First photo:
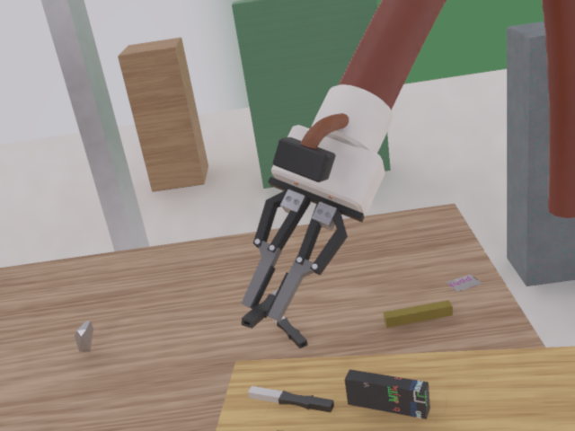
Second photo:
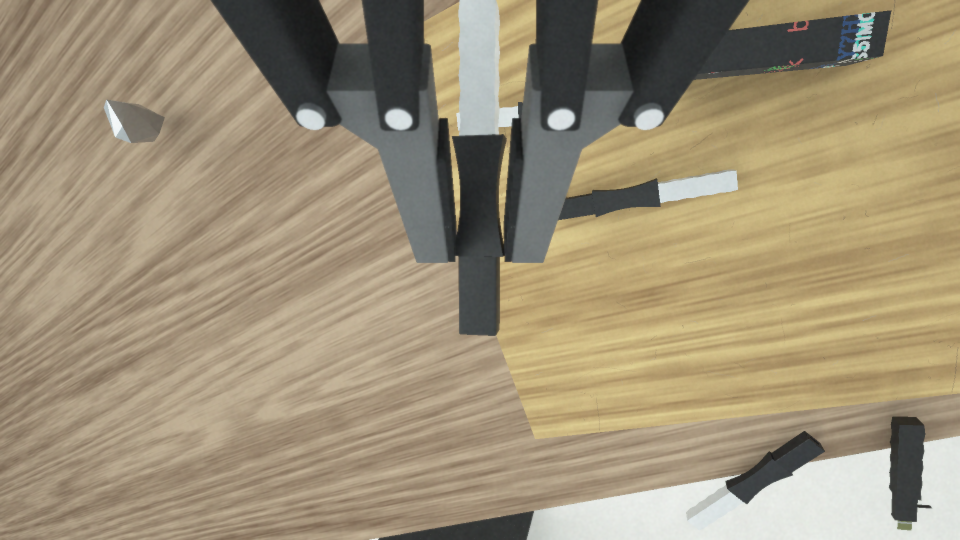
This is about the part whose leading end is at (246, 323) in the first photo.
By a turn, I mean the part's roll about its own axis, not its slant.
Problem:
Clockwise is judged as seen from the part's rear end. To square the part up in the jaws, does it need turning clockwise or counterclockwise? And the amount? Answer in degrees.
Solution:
counterclockwise, 11°

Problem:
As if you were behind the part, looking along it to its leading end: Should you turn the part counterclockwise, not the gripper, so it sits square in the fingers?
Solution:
yes

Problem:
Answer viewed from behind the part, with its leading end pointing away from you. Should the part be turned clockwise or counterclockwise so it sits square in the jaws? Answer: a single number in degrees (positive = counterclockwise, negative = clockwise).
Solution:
11
